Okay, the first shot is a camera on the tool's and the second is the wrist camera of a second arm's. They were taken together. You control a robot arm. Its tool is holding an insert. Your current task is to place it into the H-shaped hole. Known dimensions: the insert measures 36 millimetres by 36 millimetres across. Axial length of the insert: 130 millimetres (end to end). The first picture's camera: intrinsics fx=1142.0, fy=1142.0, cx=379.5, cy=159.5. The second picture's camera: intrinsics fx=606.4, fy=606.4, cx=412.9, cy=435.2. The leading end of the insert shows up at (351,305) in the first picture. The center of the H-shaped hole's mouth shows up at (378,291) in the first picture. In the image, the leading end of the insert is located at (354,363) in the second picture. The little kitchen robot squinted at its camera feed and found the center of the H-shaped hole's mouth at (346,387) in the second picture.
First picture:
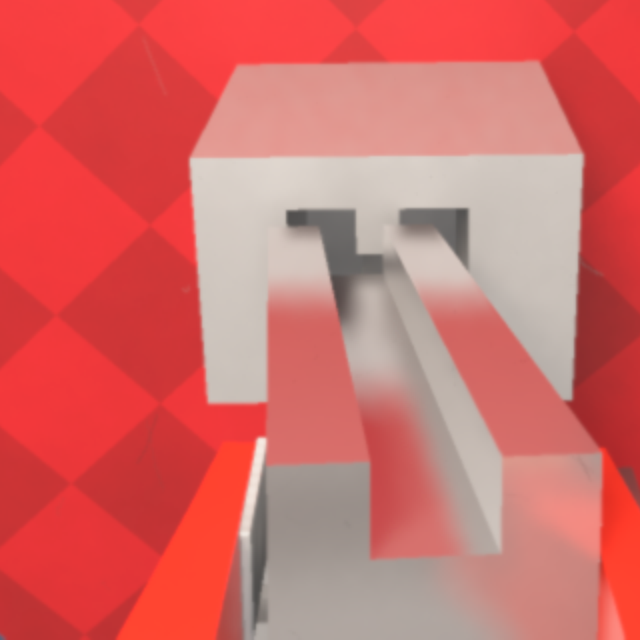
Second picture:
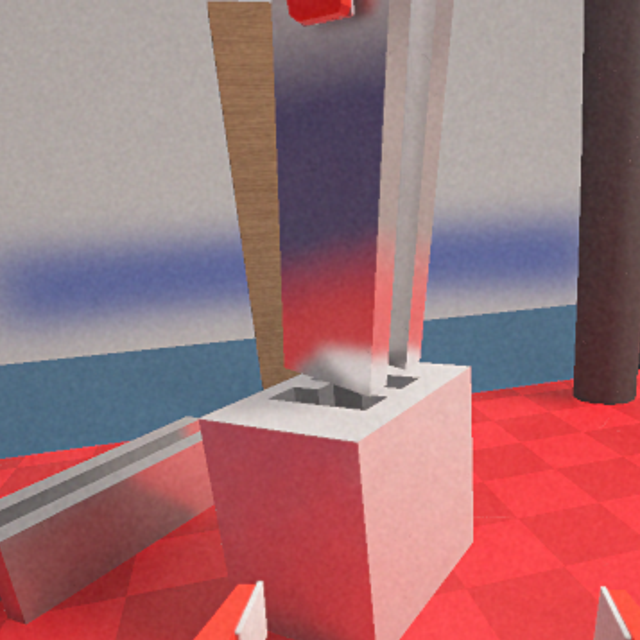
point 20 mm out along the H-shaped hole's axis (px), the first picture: (377,333)
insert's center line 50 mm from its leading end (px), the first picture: (370,378)
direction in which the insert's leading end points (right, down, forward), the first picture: [-0.10, -0.13, 0.99]
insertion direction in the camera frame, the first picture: [0.01, -0.33, 0.94]
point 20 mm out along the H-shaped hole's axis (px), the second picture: (341,333)
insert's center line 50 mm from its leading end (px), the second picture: (358,224)
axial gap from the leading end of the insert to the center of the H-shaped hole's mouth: 0.0075 m
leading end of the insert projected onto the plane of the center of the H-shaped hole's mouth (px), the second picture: (355,383)
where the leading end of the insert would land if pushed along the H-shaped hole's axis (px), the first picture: (352,290)

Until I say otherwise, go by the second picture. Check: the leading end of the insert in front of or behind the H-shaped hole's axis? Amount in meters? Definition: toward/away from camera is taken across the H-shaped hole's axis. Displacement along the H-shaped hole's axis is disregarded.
behind, 0.0048 m

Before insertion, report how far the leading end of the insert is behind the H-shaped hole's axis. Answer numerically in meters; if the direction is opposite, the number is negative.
0.0048

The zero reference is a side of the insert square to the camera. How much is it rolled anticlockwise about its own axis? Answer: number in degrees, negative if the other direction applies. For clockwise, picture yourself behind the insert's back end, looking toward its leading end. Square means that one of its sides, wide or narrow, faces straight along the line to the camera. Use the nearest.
-32

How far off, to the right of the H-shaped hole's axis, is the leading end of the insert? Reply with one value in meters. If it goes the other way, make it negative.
0.0036

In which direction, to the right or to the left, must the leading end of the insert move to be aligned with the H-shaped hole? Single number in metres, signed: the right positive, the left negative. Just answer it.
-0.0036

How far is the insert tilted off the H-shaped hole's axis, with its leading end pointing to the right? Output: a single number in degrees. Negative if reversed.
-6

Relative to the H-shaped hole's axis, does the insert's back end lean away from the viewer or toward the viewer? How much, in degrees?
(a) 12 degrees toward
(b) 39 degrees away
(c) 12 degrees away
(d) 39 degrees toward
a

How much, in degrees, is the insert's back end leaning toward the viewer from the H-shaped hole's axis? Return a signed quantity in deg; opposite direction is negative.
12
